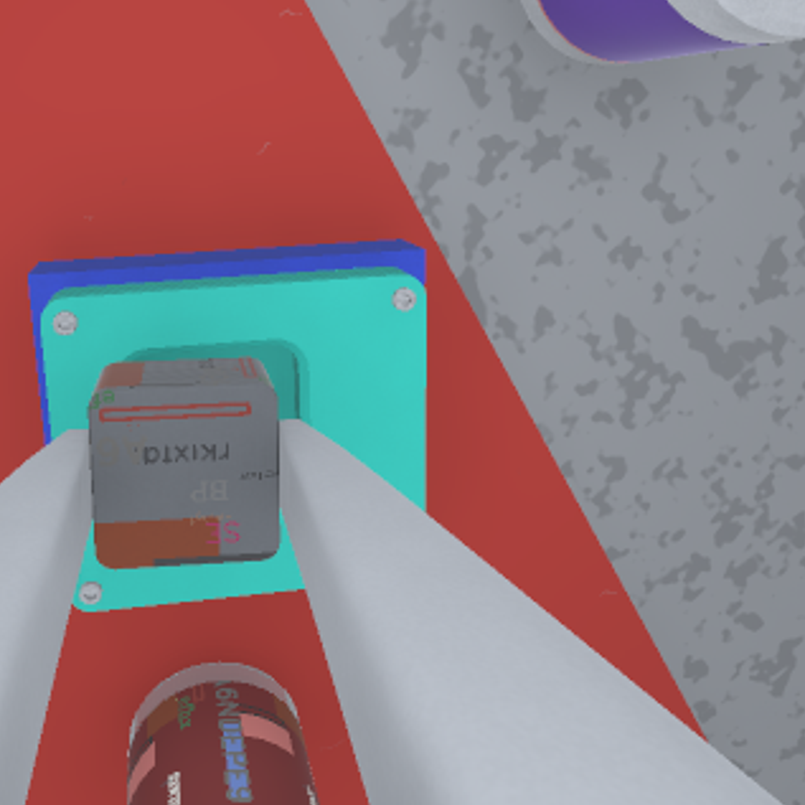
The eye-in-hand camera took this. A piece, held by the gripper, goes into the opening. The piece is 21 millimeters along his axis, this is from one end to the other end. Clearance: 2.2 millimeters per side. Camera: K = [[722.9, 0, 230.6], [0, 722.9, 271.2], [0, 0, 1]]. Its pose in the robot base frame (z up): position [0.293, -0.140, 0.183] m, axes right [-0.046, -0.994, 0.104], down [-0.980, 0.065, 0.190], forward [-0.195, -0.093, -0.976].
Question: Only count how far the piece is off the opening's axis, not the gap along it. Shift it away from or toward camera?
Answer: Away
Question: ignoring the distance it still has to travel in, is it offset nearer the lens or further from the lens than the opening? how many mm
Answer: nearer the lens, 4 mm
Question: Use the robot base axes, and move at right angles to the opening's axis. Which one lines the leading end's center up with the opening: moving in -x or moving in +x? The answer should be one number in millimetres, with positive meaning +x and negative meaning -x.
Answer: -3
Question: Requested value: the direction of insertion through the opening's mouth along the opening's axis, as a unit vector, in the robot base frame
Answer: [0.00, 0.00, -1.00]
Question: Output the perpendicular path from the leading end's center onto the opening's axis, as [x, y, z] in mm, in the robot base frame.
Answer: [-3.0, -7.2, 0.0]
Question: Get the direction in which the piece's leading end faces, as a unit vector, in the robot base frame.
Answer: [-0.05, -0.03, -1.00]
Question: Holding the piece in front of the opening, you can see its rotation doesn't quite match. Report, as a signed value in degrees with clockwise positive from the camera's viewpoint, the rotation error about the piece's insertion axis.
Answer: +2 degrees
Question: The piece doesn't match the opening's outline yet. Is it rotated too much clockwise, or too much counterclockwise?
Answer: It's rotated too much clockwise.
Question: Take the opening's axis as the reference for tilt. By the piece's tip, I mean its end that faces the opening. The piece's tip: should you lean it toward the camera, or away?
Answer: toward
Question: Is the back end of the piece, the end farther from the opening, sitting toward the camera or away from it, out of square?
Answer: Toward the camera
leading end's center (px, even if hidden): (185, 438)
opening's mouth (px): (216, 436)
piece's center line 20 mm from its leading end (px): (186, 477)
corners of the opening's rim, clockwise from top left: (121, 359), (299, 345), (304, 508), (134, 524)
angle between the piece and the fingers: 0°
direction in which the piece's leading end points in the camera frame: [-0.07, -0.14, 0.99]
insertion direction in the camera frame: [-0.10, -0.19, 0.98]
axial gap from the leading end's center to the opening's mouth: 7 mm
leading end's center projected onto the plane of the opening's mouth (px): (183, 426)
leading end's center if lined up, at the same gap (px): (218, 448)
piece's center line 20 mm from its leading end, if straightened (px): (189, 482)
